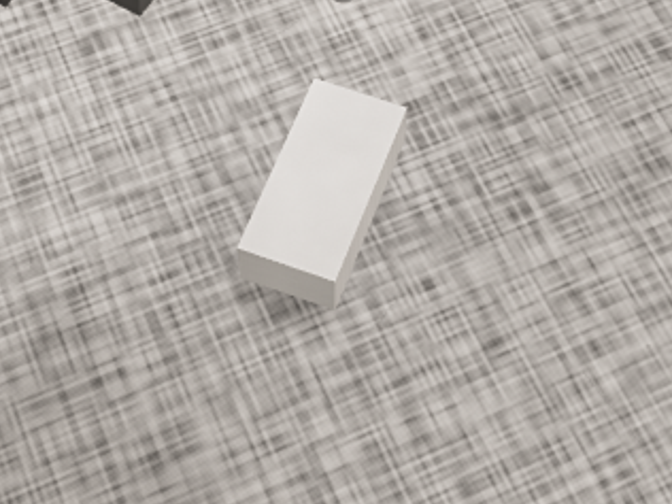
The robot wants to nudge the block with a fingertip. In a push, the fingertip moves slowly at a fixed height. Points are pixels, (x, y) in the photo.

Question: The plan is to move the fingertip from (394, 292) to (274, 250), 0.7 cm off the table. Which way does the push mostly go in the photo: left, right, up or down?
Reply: left

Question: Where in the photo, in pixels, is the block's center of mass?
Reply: (324, 192)

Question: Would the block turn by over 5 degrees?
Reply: Yes
